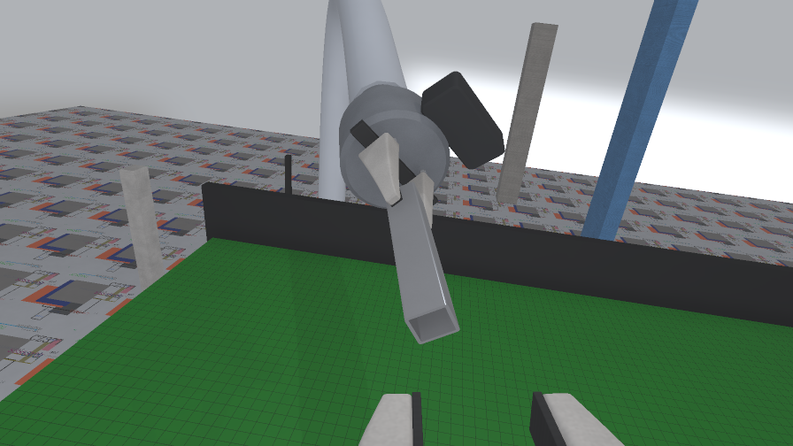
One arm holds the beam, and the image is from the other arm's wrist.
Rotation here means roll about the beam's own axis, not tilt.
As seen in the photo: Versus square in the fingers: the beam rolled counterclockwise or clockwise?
Clockwise
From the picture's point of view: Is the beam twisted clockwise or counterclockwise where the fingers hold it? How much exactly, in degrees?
18° clockwise
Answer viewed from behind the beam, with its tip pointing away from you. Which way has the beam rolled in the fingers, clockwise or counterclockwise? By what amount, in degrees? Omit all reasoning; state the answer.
18° counterclockwise
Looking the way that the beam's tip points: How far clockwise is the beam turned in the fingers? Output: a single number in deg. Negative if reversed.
-18
